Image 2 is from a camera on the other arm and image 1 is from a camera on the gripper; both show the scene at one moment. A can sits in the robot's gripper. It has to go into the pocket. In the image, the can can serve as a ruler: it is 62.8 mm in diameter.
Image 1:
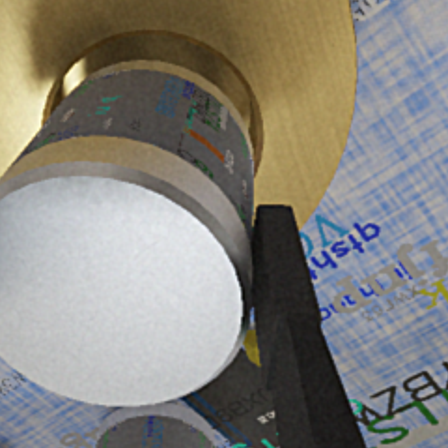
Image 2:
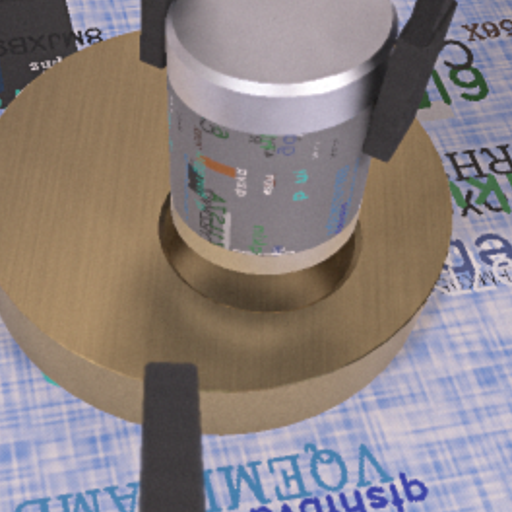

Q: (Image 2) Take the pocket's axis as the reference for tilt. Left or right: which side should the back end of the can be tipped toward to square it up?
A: Right
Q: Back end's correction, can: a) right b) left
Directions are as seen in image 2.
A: a
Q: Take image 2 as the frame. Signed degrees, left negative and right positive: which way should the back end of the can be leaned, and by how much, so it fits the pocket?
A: +4.8°
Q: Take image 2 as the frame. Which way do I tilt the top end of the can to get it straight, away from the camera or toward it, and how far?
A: Toward the camera, 3.2 degrees
